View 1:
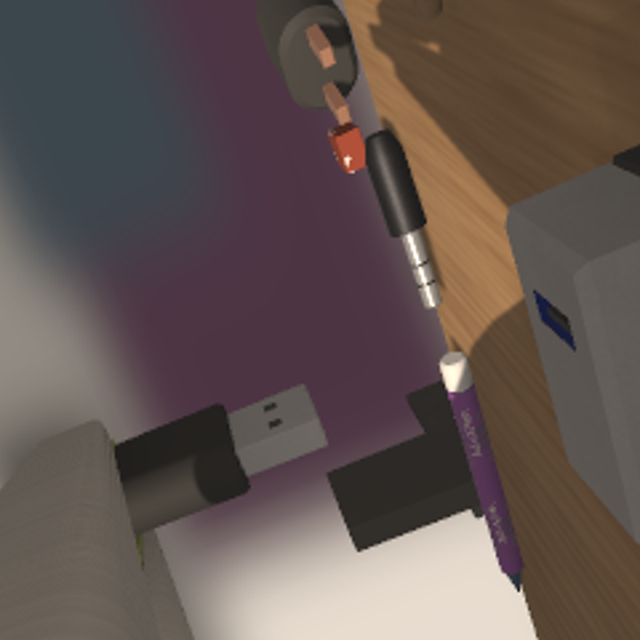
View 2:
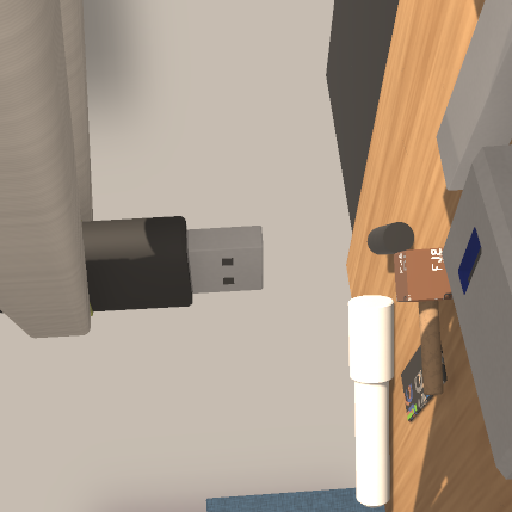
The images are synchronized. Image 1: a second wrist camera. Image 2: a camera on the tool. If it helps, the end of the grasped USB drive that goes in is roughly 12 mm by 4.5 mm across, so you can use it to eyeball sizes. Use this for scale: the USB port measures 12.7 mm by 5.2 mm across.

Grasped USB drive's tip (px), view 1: (316, 413)
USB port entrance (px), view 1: (554, 319)
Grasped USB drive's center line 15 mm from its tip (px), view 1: (216, 452)
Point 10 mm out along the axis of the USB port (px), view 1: (482, 348)
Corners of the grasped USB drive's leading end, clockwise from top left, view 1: (304, 382), (318, 418), (329, 445), (314, 408)
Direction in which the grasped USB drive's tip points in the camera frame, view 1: [0.92, -0.36, -0.17]
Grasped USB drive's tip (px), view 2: (262, 258)
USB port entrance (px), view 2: (469, 261)
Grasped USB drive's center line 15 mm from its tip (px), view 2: (170, 263)
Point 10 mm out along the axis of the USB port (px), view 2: (409, 266)
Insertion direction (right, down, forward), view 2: [1.00, -0.07, 0.00]
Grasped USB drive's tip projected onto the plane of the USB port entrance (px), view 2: (470, 243)
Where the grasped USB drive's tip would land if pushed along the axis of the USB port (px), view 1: (557, 313)
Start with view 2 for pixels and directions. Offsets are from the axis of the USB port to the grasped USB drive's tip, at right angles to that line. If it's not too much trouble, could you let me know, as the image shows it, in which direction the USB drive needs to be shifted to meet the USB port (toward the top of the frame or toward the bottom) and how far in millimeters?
Toward the bottom of the frame, 3.0 mm
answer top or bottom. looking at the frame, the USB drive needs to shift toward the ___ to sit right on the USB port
bottom
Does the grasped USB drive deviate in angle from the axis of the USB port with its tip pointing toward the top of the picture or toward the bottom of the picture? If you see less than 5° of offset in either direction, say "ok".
ok
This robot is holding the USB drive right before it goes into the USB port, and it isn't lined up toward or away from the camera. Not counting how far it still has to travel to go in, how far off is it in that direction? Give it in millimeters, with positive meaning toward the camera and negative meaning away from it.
+0.9 mm
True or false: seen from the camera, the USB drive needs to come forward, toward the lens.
False
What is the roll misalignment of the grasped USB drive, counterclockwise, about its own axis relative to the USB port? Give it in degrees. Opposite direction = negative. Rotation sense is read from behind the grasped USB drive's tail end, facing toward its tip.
0.0
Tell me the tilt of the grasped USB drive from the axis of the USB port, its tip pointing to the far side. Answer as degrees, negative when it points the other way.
-0.7
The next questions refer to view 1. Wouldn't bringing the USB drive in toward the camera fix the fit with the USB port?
No
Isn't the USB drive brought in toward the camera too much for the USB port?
Yes
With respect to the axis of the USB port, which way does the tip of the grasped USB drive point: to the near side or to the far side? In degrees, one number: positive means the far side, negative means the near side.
0.4
